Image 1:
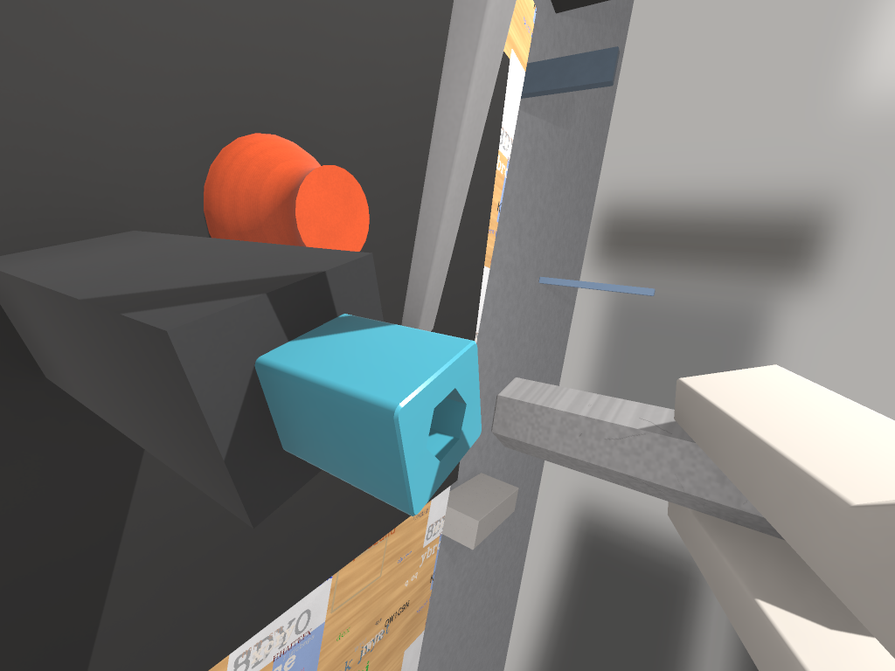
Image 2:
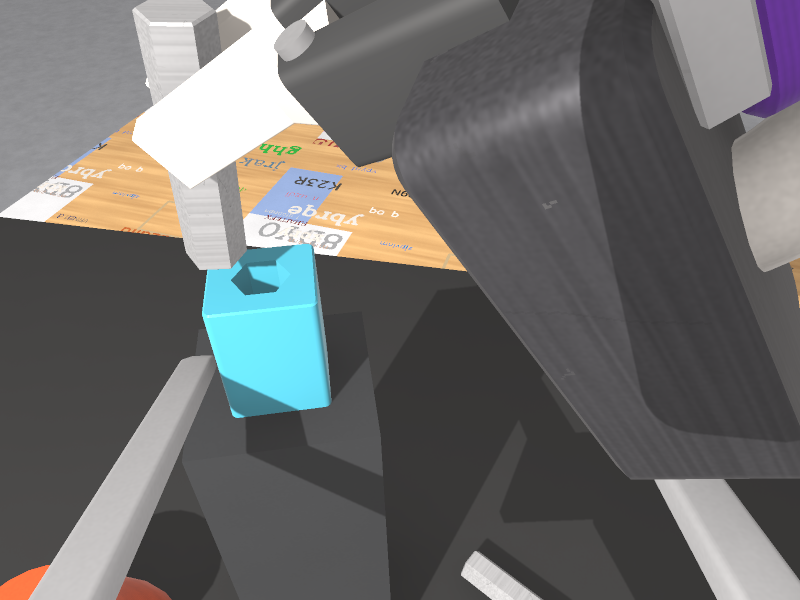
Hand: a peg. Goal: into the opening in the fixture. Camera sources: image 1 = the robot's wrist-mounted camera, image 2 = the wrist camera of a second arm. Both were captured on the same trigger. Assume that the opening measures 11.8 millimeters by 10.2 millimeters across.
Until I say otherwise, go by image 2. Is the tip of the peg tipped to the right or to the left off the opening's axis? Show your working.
Tip at [217, 252]
30 mm back along its center line: [192, 112]
If it were straight, that would be at [178, 103]
The difference has a component of 12.2 px to the right
At about 6.52 px/mm, that's 12.2 / 6.52 = 1.9 mm
Its back end leans asin(1.9 / 30) = 4° that way, so its tip points to the left
So: Left

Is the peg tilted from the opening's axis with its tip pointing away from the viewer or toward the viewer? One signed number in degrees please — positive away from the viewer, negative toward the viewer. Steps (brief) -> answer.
Tip at [217, 252]
30 mm back along its center line: [192, 112]
If it were straight, that would be at [178, 103]
The difference has a component of 9.3 px toward the viewer
At about 2.63 px/mm, that's 9.3 / 2.63 = 3.5 mm
Its back end leans asin(3.5 / 30) = 7° that way, so its tip points away from the viewer
So: 7

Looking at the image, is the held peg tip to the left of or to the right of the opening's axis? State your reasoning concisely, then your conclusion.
Tip at [217, 252], opening at [260, 277]
Gap along the axis ≈ 7.0 mm
Pushed straight in, it lands at [224, 281]
Its miss has a component of 36.3 px to the left
Scale that way ≈ 5.15 px/mm
Offset = 36.3 / 5.15 = 7.0 mm
So: Left
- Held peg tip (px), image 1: [508, 411]
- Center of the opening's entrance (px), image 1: [447, 424]
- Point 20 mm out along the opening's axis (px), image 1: [576, 469]
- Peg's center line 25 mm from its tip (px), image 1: [688, 459]
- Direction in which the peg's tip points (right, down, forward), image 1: [-0.78, -0.12, 0.61]
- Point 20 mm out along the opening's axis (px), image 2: [242, 190]
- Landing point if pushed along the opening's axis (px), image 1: [470, 400]
